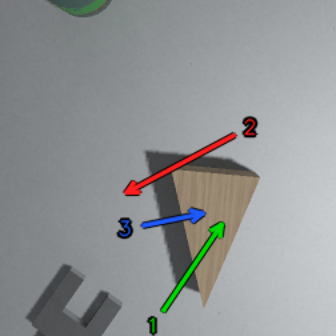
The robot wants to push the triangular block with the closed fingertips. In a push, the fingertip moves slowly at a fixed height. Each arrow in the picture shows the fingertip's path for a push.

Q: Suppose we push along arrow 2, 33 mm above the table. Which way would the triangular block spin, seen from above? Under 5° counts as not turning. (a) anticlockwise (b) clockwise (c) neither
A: a
